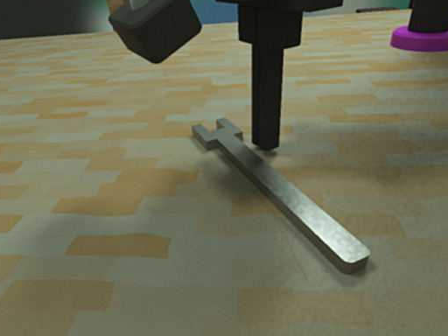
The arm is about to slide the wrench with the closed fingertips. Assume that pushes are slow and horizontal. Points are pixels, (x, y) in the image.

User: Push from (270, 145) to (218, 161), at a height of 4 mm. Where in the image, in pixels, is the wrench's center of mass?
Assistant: (254, 168)

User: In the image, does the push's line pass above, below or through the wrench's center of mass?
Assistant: Above it

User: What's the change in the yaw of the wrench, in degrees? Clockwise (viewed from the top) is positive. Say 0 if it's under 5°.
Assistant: -19
